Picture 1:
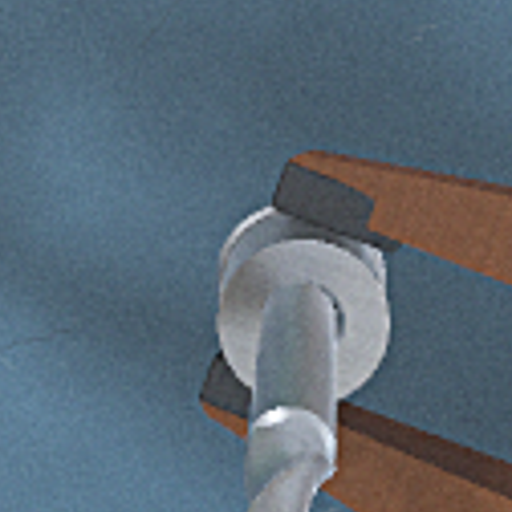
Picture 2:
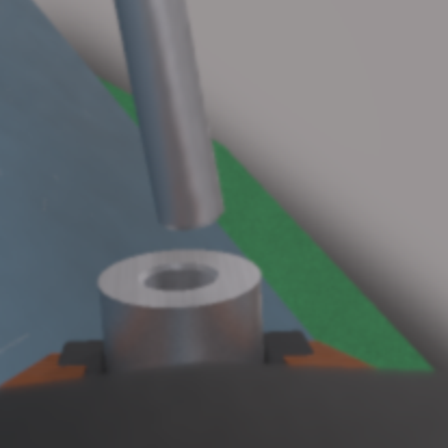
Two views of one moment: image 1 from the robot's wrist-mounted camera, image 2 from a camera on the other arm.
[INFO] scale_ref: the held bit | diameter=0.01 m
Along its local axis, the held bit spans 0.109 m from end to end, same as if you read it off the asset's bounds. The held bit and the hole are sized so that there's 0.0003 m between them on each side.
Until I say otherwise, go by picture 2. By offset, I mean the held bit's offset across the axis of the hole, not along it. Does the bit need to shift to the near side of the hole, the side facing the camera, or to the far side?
near

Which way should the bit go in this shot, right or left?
It should go left.

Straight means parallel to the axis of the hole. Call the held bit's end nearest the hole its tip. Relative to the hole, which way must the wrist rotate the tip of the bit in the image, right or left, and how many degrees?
Left, 7 degrees

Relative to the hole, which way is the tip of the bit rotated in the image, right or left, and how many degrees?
Right, 7 degrees

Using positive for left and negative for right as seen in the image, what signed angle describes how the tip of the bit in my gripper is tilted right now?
-7°
